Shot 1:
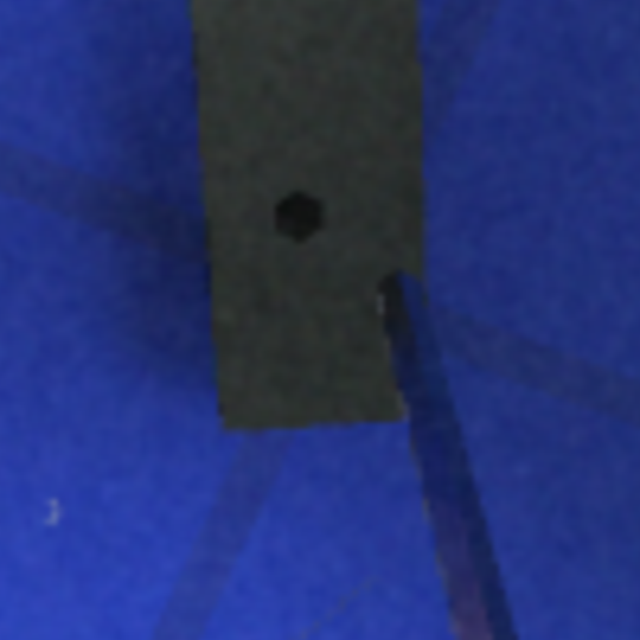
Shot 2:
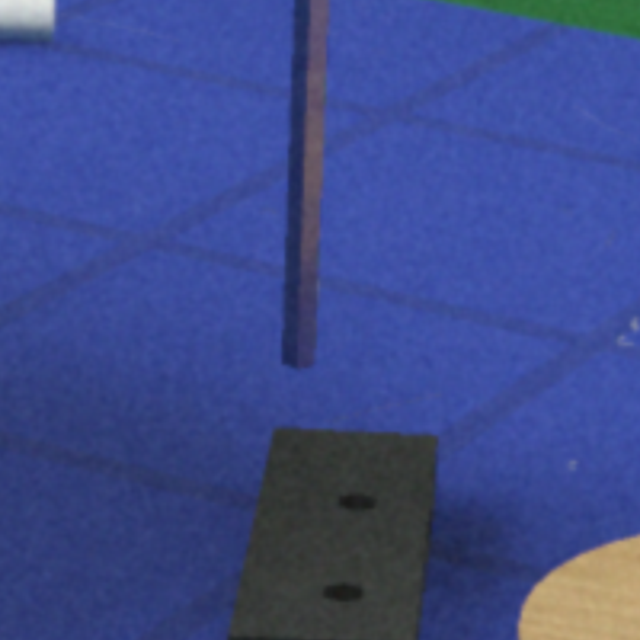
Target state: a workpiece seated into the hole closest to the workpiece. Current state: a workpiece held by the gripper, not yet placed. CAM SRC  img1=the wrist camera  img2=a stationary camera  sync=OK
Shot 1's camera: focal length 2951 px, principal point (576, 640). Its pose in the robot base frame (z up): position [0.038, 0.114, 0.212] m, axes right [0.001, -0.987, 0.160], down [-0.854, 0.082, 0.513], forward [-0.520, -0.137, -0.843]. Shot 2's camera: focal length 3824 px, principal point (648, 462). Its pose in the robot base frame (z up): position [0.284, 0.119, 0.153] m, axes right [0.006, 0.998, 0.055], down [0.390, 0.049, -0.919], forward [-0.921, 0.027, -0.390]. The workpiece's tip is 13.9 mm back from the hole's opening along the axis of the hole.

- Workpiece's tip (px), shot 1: (398, 291)
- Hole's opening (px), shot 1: (299, 216)
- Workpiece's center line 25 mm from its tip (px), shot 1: (432, 428)
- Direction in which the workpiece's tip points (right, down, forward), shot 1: [-0.14, -0.45, 0.88]
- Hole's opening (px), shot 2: (357, 502)
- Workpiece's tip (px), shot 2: (298, 362)
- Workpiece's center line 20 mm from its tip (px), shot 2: (305, 165)
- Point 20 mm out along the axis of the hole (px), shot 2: (363, 305)
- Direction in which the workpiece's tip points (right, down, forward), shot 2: [-0.07, 0.89, 0.45]
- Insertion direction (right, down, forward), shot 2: [-0.06, 0.92, 0.39]
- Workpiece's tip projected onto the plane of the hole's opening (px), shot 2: (295, 498)
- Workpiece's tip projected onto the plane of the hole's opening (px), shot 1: (378, 215)
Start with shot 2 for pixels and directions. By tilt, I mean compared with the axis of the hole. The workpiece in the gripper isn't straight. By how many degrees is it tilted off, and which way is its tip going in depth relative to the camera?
4°, tip away from the camera
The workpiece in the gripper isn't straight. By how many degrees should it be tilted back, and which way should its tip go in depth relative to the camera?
4°, tip toward the camera
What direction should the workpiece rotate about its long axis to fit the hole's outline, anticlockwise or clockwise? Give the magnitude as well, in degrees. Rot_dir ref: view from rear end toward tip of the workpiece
Hard to tell from this view: somewhere between 21° clockwise and 13° anticlockwise. I'd look again from closer, or from another side.
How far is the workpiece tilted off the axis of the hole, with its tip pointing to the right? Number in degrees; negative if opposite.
-1
